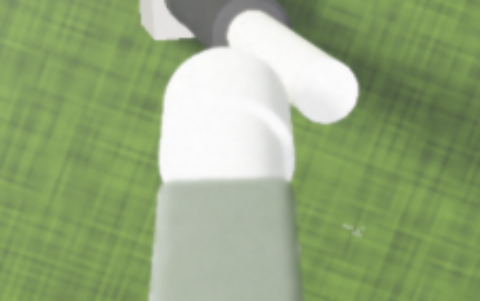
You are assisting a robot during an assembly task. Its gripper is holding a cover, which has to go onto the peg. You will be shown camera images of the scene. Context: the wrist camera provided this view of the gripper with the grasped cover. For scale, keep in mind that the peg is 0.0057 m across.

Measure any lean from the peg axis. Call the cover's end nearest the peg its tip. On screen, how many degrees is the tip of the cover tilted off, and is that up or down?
12°, up
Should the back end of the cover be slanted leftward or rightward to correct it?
It should be slanted rightward.
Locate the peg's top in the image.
(326, 91)
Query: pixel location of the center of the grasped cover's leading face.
(226, 105)
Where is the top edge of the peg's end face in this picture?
(326, 60)
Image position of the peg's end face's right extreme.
(357, 91)
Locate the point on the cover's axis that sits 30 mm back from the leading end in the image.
(227, 262)
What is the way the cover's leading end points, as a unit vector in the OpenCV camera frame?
[0.00, -0.37, 0.93]
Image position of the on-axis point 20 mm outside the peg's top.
(374, 129)
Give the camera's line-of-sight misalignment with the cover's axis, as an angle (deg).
21°
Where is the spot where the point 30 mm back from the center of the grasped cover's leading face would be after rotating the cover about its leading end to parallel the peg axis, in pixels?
(287, 173)
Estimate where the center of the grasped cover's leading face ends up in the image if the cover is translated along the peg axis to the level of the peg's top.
(216, 93)
